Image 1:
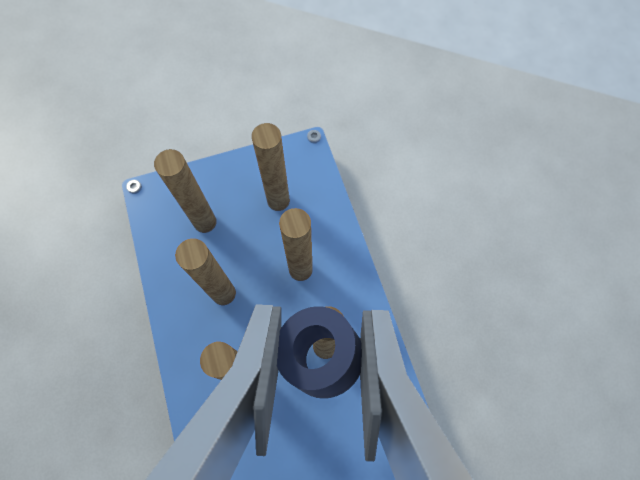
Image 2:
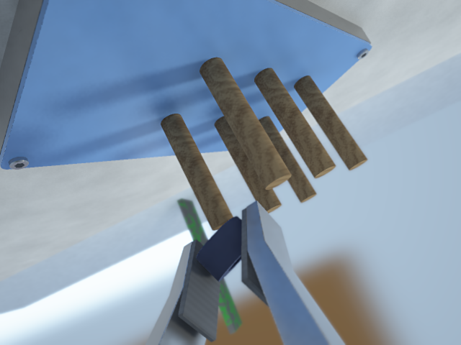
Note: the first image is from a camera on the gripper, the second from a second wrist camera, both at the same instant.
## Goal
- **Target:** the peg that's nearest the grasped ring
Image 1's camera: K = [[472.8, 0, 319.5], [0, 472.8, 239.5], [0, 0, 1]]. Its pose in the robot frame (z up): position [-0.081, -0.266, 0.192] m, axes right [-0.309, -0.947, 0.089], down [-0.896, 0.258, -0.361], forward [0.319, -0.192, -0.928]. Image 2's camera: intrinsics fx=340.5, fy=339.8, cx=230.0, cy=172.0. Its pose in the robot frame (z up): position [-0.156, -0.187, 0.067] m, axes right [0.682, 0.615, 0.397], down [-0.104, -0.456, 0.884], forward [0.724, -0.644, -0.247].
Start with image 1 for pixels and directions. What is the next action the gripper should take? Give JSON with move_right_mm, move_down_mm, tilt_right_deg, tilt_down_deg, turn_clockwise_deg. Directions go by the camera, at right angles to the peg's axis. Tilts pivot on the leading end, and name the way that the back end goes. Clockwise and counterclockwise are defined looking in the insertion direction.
{"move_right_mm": 0.9, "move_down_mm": -10.7, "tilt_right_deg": 17, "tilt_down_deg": 9, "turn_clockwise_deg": 0}
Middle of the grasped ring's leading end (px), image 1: [326, 358]
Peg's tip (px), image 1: [328, 323]
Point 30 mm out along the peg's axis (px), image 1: [331, 302]
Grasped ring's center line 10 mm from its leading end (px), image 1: [315, 348]
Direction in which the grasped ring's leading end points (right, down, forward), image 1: [0.28, 0.47, 0.84]
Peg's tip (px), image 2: [223, 224]
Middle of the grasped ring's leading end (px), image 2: [217, 237]
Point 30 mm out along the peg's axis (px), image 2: [257, 293]
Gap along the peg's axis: 5 mm
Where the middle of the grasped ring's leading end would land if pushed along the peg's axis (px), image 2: [211, 225]
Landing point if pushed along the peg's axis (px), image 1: [325, 359]
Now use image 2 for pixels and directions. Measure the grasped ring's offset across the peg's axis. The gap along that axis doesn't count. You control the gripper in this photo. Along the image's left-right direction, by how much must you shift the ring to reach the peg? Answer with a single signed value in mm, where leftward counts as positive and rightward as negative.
-4 mm
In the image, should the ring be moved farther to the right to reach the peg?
Yes
